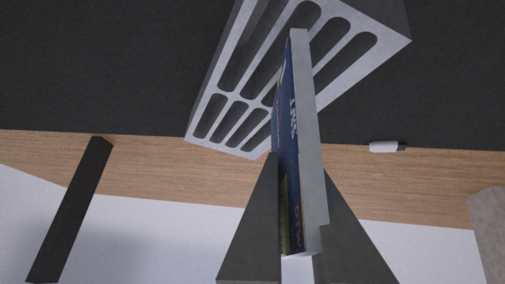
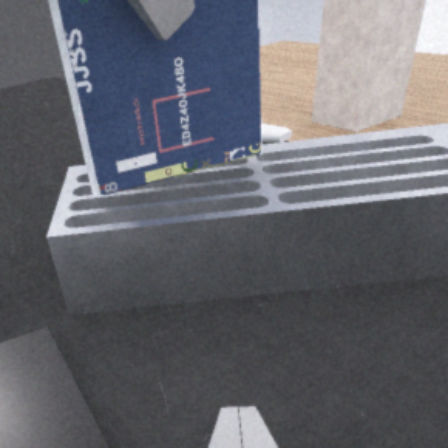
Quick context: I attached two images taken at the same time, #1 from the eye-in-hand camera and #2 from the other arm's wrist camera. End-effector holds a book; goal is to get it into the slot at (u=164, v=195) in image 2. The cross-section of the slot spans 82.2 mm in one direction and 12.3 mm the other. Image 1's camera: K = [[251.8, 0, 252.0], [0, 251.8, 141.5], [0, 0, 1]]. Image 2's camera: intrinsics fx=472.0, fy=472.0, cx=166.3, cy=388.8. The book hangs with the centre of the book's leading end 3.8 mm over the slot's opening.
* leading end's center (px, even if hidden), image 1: [285, 83]
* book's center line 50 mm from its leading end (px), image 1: [289, 159]

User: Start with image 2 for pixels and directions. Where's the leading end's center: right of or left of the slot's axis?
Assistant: right

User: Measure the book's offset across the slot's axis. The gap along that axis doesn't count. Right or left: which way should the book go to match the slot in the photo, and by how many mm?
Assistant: Left, 8 mm

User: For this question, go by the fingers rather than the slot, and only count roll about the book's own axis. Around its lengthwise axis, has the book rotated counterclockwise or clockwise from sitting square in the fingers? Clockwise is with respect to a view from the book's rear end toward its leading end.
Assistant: clockwise

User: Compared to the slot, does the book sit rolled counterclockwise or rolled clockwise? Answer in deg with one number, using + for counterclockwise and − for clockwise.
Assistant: 21

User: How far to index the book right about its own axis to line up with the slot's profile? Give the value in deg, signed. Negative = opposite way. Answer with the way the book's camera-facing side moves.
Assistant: -21
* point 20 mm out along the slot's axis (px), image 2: [159, 145]

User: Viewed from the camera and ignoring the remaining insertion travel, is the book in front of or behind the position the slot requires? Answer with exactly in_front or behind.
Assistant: behind

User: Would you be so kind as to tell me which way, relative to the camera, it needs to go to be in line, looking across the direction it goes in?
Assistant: Toward the camera
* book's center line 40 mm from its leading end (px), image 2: [167, 64]
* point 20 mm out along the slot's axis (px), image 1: [268, 90]
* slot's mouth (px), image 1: [271, 62]
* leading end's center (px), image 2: [180, 172]
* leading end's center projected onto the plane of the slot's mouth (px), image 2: [181, 181]

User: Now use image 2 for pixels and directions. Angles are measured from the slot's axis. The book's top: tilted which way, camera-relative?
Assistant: Away from the camera.

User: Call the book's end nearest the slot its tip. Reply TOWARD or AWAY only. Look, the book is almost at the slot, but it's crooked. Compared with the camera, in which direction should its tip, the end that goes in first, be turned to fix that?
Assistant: AWAY

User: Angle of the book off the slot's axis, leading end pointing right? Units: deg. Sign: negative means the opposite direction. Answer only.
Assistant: 3

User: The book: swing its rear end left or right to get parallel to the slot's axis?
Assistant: right
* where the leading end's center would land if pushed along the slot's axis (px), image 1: [285, 79]

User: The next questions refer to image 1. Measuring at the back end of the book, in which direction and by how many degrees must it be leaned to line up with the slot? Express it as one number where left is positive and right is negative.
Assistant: +6°

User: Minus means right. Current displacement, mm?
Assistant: -9 mm
